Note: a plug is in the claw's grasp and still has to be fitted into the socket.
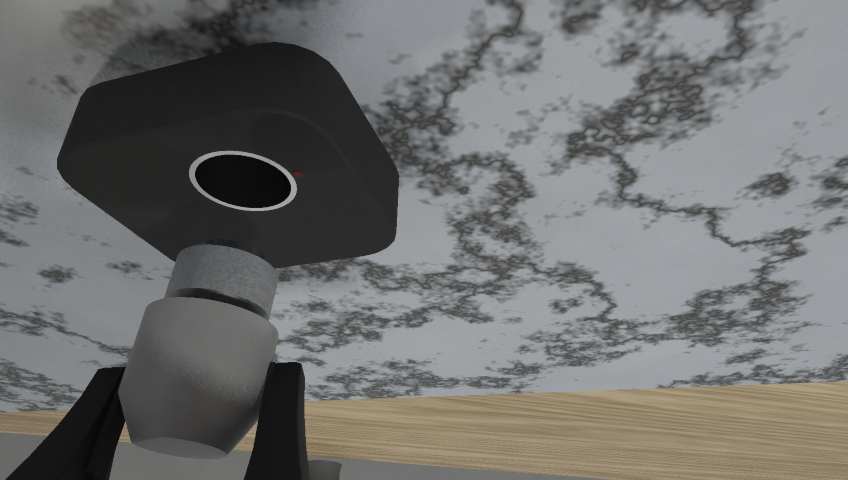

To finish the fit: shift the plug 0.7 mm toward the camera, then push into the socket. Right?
No. Tilt the plug's tail end 4 degrees right, pivoting on its tip. Then make that move, and guide it straight in.
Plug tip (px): (232, 256)
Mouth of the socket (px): (243, 182)
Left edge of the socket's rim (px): (195, 173)
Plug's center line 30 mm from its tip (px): (188, 415)
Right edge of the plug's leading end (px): (266, 264)
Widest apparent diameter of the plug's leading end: 71 px
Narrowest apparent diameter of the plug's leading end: 30 px
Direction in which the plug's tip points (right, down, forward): [0.09, -0.85, 0.51]
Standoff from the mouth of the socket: 16.3 mm
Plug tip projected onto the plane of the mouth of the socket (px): (245, 185)
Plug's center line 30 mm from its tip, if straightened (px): (200, 416)
